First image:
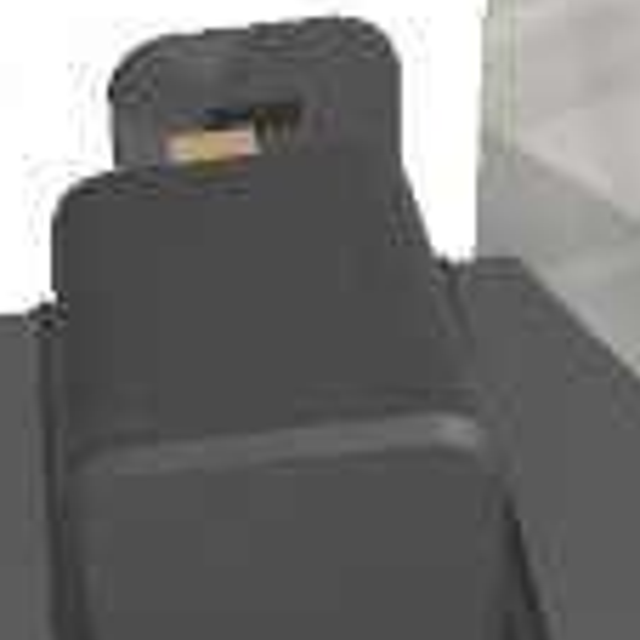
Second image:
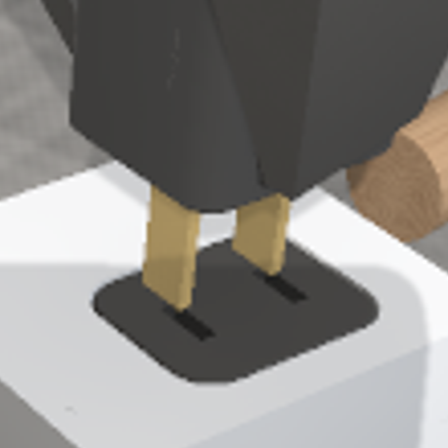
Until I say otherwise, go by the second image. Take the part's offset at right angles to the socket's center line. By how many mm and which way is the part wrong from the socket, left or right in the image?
2.7 mm left

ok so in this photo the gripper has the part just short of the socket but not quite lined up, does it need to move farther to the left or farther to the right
farther to the right

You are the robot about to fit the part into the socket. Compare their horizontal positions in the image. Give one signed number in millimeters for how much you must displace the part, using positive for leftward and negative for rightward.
-2.7 mm

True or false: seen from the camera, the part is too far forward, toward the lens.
False
